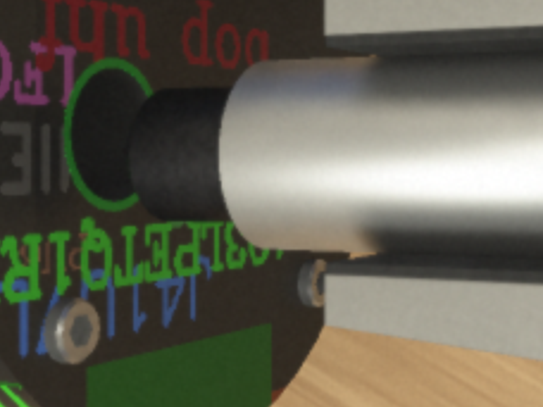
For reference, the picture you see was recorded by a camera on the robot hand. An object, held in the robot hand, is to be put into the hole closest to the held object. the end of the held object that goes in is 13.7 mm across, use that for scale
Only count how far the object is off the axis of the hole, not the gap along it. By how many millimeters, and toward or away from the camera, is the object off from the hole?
2.1 mm toward the camera.
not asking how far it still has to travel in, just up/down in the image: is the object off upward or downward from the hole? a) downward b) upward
a
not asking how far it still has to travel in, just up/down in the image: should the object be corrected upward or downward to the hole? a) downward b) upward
b
